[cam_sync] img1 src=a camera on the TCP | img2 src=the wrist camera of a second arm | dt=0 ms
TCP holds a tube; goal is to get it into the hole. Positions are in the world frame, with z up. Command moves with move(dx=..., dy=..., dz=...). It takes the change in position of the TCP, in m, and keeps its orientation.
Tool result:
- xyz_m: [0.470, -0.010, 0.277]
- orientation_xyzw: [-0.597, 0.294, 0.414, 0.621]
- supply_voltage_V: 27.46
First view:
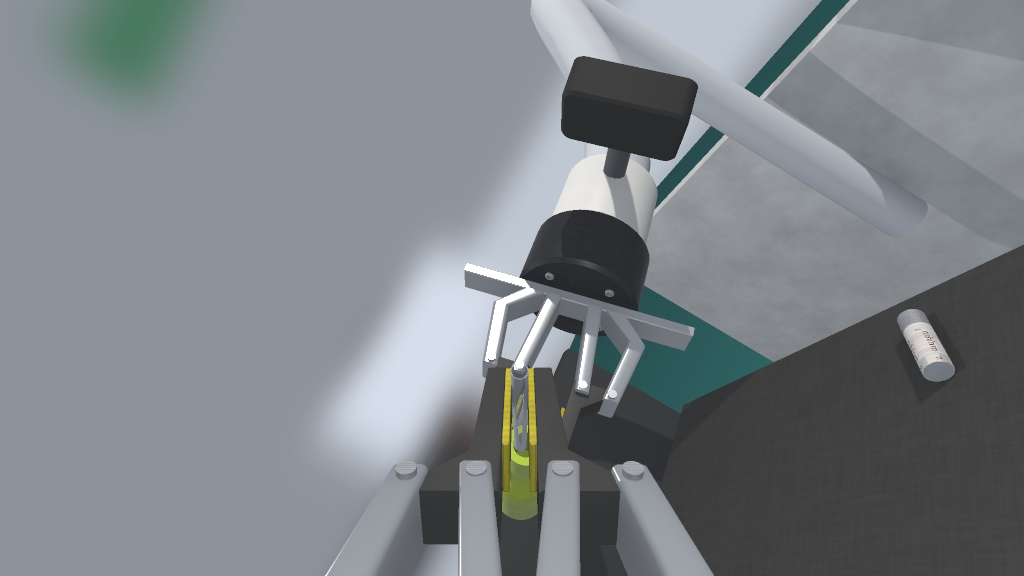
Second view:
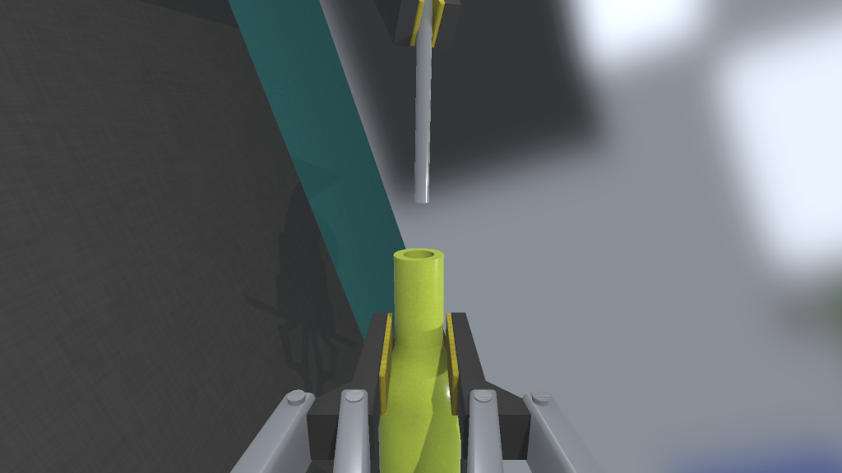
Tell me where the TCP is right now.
[0.470, -0.010, 0.277]
